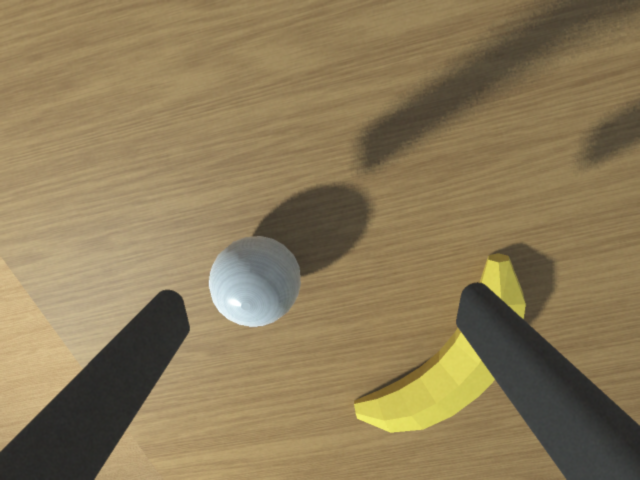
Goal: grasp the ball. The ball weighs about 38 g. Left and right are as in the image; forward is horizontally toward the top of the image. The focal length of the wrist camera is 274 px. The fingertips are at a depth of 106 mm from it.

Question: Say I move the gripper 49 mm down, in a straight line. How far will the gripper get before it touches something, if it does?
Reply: About 30 mm
